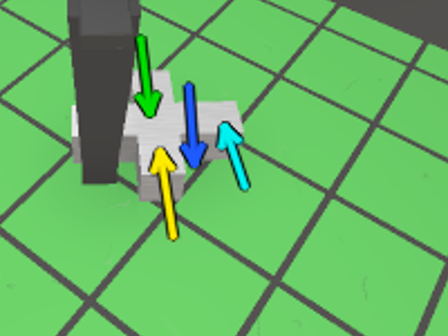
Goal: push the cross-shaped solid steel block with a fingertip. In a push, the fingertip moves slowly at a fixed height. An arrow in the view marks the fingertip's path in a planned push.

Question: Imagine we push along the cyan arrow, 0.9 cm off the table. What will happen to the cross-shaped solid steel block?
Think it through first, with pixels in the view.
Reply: The push goes from [244, 186] to [224, 126].
In the view, it goes mostly up.
The center of mass is at [154, 132].
The push's line passes right of the center of mass.
Pushing up, right of the center of mass, turns it counterclockwise.
Answer: It slides, and turns counterclockwise by about 25° (seen from above).
